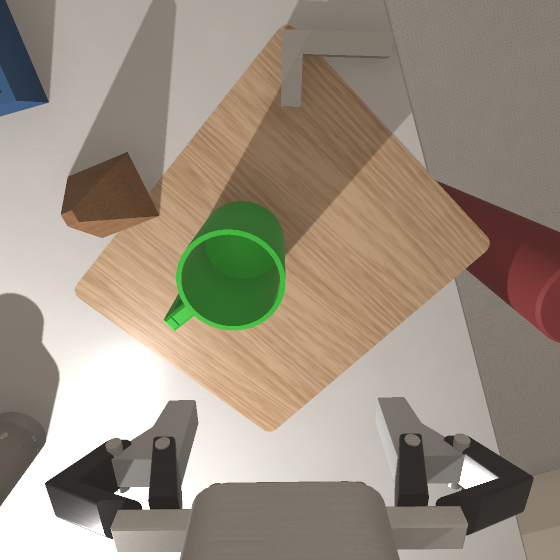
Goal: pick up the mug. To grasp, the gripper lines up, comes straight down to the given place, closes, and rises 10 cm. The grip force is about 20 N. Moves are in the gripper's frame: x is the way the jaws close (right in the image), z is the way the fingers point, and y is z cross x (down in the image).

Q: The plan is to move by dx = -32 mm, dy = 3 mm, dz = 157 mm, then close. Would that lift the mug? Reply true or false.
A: false

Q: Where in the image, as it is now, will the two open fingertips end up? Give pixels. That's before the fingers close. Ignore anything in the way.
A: (195, 270) and (284, 269)
